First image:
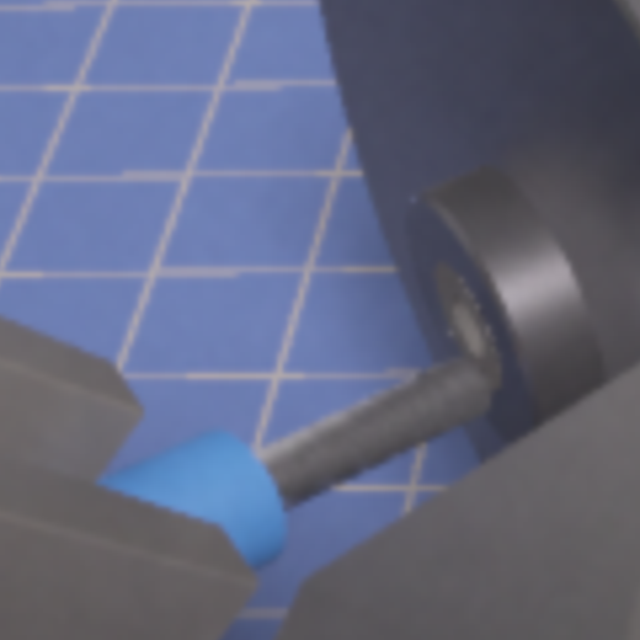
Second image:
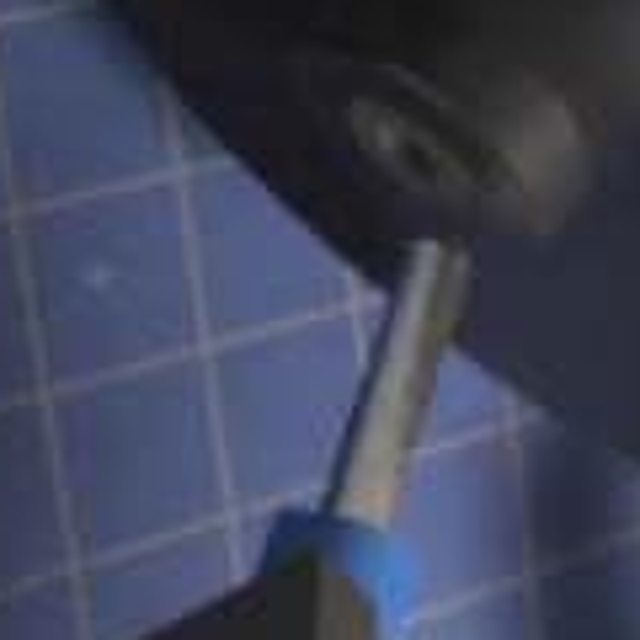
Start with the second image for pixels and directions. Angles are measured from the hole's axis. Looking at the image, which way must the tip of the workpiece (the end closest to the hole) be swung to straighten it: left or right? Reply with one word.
right
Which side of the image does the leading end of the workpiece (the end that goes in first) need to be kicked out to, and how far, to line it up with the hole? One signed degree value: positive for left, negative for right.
-20.0°
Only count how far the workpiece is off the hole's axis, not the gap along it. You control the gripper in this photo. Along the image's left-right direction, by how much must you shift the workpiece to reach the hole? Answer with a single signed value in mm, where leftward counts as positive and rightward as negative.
+4.8 mm
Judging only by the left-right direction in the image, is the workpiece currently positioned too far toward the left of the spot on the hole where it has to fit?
No
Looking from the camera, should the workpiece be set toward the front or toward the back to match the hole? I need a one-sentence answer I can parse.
It should be set toward the front.
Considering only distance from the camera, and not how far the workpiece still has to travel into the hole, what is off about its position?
It is too far from the camera
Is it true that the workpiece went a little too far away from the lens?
Yes
